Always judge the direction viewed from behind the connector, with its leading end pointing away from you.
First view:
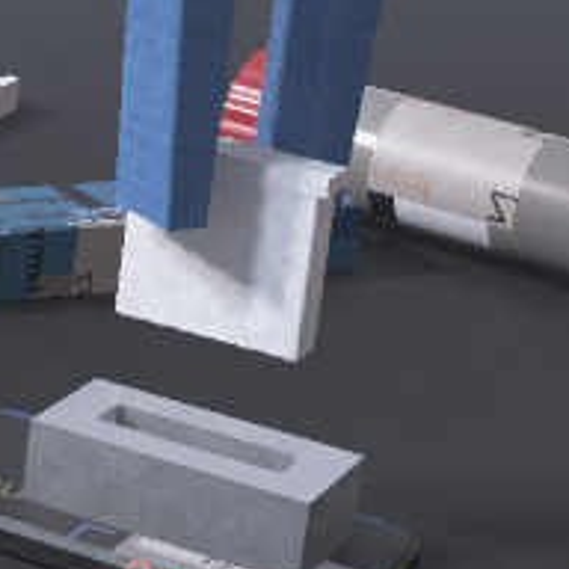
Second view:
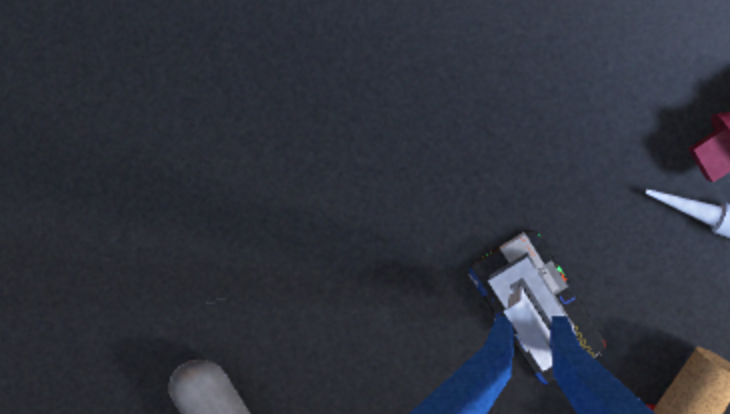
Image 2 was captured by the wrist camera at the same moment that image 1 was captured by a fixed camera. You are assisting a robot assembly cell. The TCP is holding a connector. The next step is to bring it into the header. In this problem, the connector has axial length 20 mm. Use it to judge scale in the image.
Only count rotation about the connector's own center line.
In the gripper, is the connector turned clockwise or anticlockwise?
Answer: anticlockwise
